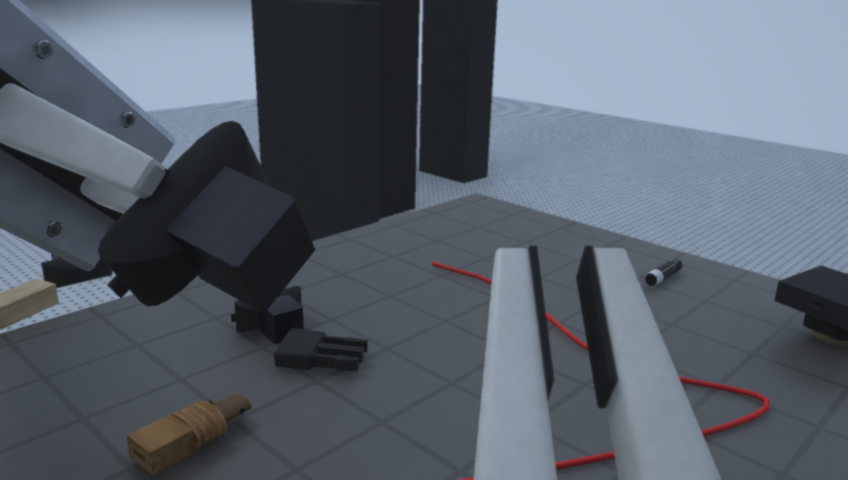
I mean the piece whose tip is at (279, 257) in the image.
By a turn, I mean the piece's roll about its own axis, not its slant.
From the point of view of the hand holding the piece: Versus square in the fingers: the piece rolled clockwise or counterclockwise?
counterclockwise

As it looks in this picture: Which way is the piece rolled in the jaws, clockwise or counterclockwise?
clockwise
